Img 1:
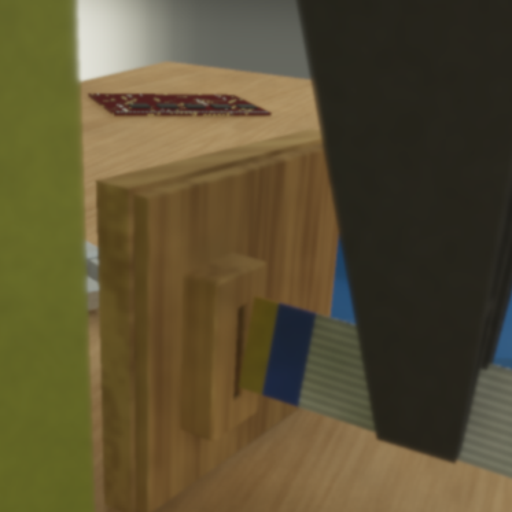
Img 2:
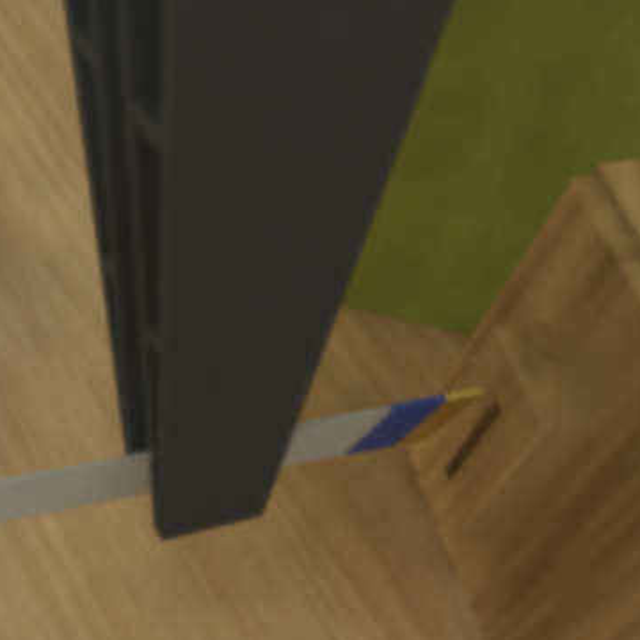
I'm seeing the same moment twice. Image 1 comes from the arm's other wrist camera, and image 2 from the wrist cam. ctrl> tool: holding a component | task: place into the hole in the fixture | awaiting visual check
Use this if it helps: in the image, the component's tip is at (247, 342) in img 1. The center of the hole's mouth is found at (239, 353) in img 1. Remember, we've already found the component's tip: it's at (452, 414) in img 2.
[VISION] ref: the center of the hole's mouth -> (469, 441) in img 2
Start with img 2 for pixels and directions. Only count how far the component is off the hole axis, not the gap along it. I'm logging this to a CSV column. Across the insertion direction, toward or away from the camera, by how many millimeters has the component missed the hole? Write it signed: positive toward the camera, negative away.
1.9
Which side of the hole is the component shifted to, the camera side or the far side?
The camera side, 1.9 mm.
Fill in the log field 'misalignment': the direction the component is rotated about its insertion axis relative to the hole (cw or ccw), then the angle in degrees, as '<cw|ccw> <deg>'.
cw 11.7
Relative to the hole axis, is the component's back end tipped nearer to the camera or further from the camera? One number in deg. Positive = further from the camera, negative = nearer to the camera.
-0.8
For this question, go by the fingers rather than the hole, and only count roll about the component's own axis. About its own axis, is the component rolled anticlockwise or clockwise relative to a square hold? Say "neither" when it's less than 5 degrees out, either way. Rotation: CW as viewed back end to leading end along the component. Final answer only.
Clockwise
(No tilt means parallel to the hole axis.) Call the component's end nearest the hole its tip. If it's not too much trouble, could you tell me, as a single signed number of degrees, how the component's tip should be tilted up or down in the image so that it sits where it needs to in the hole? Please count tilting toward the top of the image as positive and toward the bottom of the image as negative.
-2.8°
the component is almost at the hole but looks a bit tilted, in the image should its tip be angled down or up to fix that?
its tip should be angled down.
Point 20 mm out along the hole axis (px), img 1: (357, 392)
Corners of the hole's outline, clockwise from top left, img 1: (239, 308), (245, 305), (240, 394), (234, 398)
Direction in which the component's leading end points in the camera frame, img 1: [-0.88, -0.29, 0.38]
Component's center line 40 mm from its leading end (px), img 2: (92, 484)
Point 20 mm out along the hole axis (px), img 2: (294, 467)
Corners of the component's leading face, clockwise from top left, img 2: (424, 434), (481, 387), (483, 393), (426, 439)
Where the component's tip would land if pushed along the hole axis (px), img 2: (473, 412)
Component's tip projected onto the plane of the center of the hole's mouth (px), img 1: (233, 337)
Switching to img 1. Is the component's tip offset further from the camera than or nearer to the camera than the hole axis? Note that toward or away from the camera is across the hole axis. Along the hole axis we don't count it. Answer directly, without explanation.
Nearer
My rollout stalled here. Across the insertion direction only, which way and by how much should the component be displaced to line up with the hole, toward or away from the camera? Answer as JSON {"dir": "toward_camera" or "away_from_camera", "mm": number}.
{"dir": "away_from_camera", "mm": 3.1}
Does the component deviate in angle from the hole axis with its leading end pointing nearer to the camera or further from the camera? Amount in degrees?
Nearer, 2.8 degrees
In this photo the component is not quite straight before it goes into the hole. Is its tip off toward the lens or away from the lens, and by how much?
Toward the lens, 2.8°
